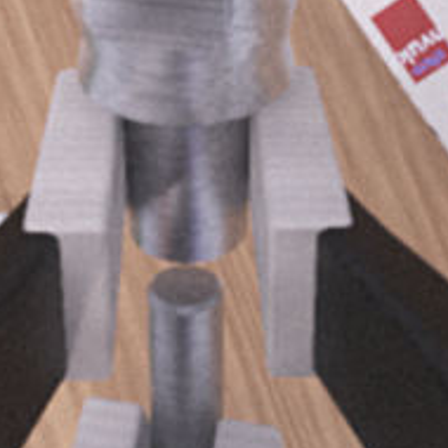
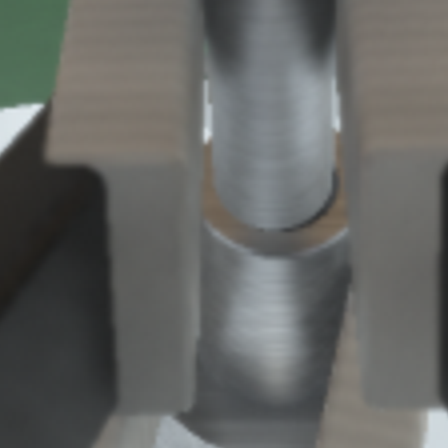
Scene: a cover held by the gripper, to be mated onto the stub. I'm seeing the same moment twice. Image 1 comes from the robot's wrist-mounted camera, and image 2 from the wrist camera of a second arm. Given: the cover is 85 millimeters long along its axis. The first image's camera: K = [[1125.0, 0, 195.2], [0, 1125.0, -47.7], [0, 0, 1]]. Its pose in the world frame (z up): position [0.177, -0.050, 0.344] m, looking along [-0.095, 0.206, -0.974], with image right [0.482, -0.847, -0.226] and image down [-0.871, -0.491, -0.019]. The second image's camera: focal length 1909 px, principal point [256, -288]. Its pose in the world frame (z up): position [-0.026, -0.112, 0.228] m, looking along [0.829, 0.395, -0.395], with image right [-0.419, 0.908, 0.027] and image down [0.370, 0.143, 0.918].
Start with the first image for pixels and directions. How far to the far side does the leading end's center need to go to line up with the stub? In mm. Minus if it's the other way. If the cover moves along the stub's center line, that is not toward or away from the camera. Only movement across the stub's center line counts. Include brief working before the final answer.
The first image: leading end at [188, 223], stub at [185, 285]
The second image: leading end at [278, 180], stub at [273, 180]
Let g be the gap along the axis, d the offset away from the first image's camera, and s the offset to the right in the first image
s ≈ 0.5 mm
In the first image it looks 7.7 mm out along the axis: 0.81 g + 0.59 d = 7.7
In the second image it looks 0.0 mm out along the axis: 0.5 g - 0.84 d - 0.21 s = 0.0
Solving: g = 6.7 mm, d = 3.9 mm
Final answer: -3.9
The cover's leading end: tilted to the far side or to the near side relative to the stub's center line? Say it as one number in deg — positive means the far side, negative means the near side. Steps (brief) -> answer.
If it were straight, the cover would be seen about 57° from end-on
It's seen about 50° from end-on
Its rear end leans 57 - 50 = 7° to the near side, so its leading end points to the far side
Final answer: 7
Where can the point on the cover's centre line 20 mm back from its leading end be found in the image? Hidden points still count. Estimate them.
[186, 96]
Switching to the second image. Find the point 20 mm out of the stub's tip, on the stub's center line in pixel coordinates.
[275, 290]
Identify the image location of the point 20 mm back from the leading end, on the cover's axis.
[275, 305]
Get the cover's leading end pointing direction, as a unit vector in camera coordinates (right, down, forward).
[0.01, -0.76, -0.64]
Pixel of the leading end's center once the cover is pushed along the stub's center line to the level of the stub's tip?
[277, 140]
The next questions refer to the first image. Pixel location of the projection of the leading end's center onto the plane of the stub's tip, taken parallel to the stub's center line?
[188, 267]
